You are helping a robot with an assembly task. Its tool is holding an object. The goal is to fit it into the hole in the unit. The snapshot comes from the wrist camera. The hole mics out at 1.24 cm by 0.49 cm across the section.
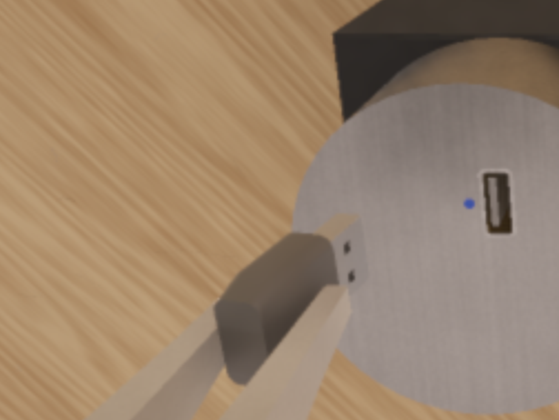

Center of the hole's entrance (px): (497, 203)
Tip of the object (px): (353, 245)
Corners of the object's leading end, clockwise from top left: (336, 212), (361, 214), (370, 277), (346, 275)
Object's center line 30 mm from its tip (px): (249, 339)
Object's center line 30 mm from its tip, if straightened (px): (285, 332)
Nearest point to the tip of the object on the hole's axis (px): (471, 252)
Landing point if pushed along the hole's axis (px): (391, 197)
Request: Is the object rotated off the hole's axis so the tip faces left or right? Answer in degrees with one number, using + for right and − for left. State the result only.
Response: 10.9
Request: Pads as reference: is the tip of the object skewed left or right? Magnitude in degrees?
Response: Right, 10.9°
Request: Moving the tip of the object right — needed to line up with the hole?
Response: Yes
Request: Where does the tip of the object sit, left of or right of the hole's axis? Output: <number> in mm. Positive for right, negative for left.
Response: -20
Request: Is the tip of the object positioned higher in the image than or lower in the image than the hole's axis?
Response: Higher
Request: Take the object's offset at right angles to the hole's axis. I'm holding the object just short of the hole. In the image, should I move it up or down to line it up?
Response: down
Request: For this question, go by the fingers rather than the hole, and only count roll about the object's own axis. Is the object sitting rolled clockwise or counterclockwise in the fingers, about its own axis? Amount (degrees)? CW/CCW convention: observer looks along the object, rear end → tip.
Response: Counterclockwise, 0.3°
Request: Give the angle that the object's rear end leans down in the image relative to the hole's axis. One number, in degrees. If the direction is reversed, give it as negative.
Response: 2.7
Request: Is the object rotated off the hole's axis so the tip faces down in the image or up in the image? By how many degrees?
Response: Up, 2.7°
